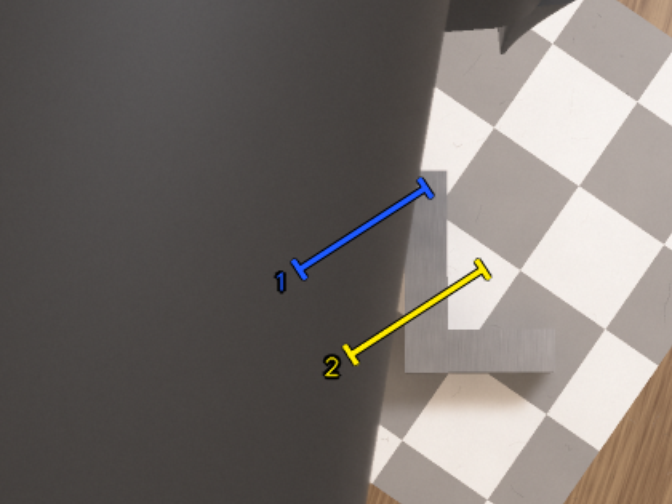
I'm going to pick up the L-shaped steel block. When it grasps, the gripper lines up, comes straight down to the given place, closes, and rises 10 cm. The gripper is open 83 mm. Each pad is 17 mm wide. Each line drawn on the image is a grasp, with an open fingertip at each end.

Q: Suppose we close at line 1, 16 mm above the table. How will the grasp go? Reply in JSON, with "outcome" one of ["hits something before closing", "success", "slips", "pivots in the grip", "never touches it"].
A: {"outcome": "hits something before closing"}
